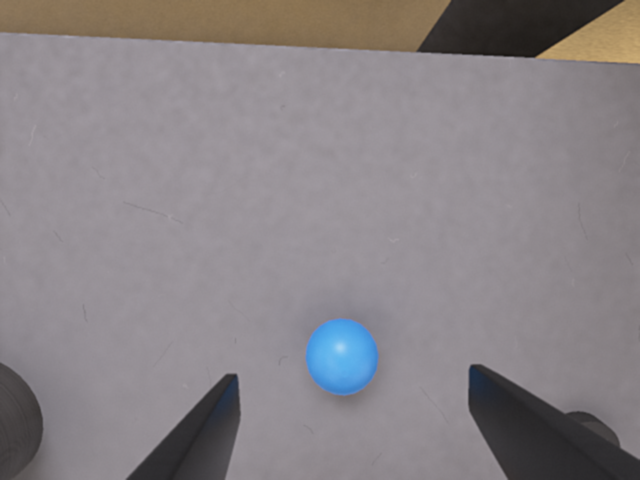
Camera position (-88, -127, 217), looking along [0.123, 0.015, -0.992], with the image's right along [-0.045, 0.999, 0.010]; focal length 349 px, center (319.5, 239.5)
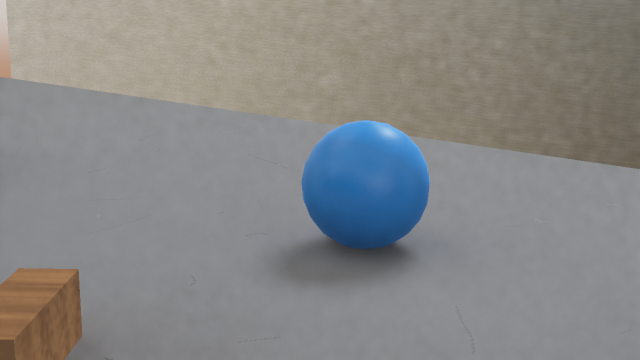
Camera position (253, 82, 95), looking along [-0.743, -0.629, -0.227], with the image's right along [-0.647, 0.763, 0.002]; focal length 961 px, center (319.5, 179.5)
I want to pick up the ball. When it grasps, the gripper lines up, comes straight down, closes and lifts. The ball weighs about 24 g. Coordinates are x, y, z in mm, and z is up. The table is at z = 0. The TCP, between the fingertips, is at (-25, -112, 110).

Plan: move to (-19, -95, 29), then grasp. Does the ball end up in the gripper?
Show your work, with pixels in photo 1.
Open fingertips: (302, 326) and (436, 321)
Their height above the table: 29 mm
Way in: clear.
The fingers overlap it by 7 mm from their tips.
They only catch its edge, so the first finger pushes it aside.
Answer: No.
